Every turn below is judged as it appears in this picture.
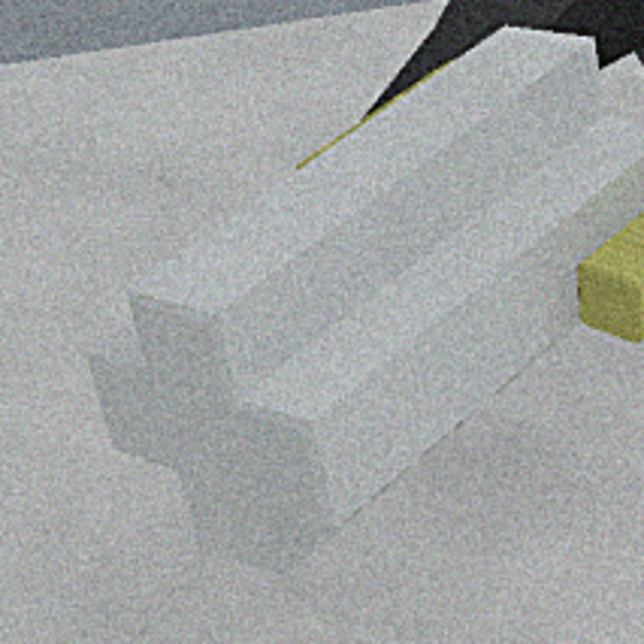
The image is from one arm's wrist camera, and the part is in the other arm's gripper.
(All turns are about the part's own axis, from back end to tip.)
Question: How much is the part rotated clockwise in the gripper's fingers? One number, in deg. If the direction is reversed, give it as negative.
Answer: -6.0
